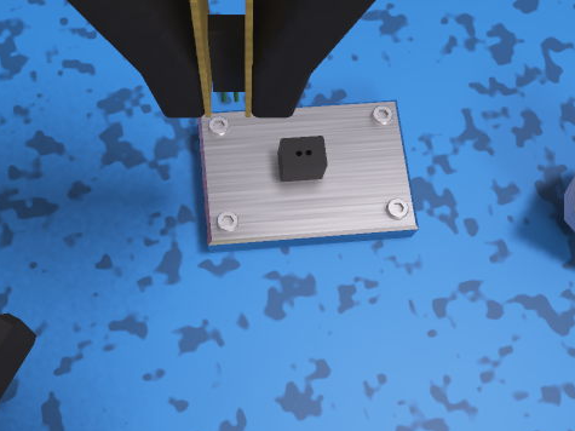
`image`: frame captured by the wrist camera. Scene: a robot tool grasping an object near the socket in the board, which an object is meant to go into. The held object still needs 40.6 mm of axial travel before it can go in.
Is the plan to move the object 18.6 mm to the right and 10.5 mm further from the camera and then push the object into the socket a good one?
Not yet. Swing the object's top 2° to the right and 3° further from the camera, pivoting on its tip. Twist it 5° anticlockwise, as seen from its top. Then make that move, and guide it straight in.
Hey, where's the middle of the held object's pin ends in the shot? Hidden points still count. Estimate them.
x=230, y=100
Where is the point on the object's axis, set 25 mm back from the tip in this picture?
x=226, y=33
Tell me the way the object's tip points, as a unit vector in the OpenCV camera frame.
[0.00, 0.23, 0.97]
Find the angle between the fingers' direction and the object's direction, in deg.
0°
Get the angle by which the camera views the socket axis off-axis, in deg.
25°
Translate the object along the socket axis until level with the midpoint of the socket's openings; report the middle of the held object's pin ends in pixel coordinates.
x=226, y=177
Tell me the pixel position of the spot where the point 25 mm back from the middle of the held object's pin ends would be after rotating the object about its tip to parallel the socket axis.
x=233, y=27
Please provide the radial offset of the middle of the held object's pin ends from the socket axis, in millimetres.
21.3 mm
